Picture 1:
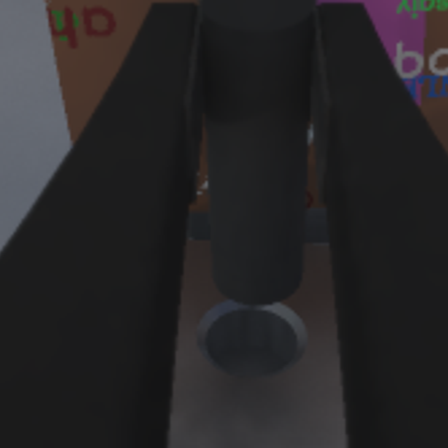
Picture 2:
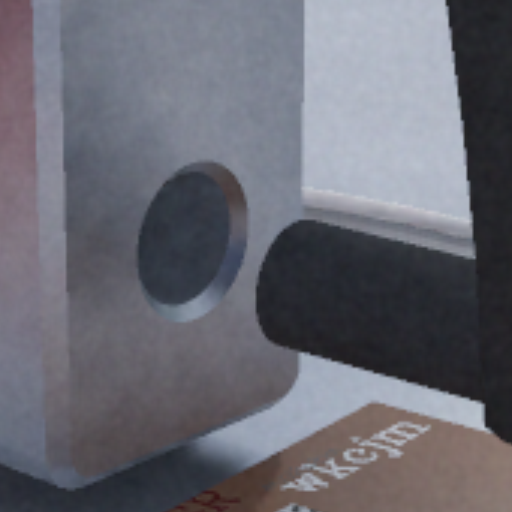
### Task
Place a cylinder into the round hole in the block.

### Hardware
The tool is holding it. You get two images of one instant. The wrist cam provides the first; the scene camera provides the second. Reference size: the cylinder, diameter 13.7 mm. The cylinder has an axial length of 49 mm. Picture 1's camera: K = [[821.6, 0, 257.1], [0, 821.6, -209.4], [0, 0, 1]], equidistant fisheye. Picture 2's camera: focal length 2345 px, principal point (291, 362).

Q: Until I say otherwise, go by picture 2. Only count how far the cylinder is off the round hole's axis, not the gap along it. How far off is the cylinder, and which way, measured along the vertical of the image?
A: 1.2 mm toward the bottom
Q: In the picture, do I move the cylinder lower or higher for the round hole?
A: Move it higher in the picture.
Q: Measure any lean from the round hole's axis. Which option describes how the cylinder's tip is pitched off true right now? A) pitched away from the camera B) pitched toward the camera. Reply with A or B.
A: B
